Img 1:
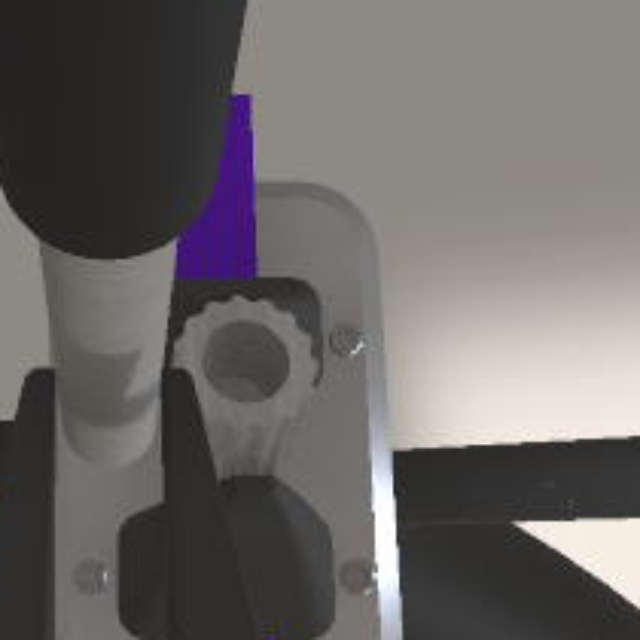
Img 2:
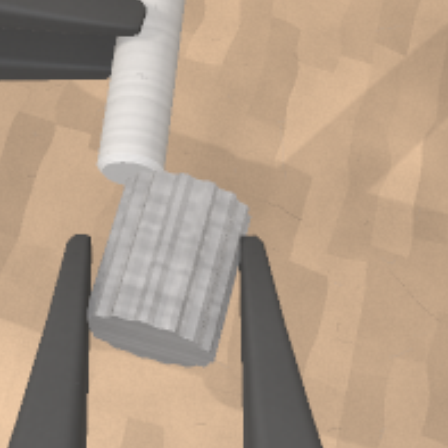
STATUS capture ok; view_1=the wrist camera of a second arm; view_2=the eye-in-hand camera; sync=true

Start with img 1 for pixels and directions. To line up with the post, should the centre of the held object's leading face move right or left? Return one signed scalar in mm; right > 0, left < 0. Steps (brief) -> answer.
Leading end at (245, 361), post at (108, 422)
Gap along the axis ≈ 8.8 mm
Pushed straight on, it lands at (252, 337)
Its miss has a component of 146.4 px right
Scale that way ≈ 10.58 px/mm
Offset = 146.4 / 10.58 = 13.8 mm
Final answer: -13.8

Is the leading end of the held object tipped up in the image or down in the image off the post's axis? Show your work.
Leading end at (245, 361)
10 mm back along its center line: (235, 399)
If it were straight, that would be at (238, 385)
The difference has a component of 14.8 px down in the image
At about 9.32 px/mm, that's 14.8 / 9.32 = 1.6 mm
Its back end leans asin(1.6 / 10) = 9° that way, so its leading end points up in the image
Final answer: up

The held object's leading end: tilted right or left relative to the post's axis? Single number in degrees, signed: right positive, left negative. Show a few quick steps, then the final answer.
Leading end at (245, 361)
10 mm back along its center line: (235, 399)
If it were straight, that would be at (238, 385)
The difference has a component of 3.2 px left
At about 9.41 px/mm, that's 3.2 / 9.41 = 0.3 mm
Its back end leans asin(0.3 / 10) = 2° that way, so its leading end points right
Final answer: 2

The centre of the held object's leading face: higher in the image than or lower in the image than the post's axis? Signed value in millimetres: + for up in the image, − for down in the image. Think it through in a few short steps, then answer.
Leading end at (245, 361), post at (108, 422)
Gap along the axis ≈ 8.8 mm
Pushed straight on, it lands at (252, 337)
Its miss has a component of 84.5 px up in the image
Scale that way ≈ 10.44 px/mm
Offset = 84.5 / 10.44 = 8.1 mm
Final answer: 8.1
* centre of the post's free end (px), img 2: (129, 174)
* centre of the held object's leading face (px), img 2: (188, 200)
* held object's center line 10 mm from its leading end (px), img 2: (164, 283)
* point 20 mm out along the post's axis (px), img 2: (108, 327)
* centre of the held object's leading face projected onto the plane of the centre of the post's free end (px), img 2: (195, 130)
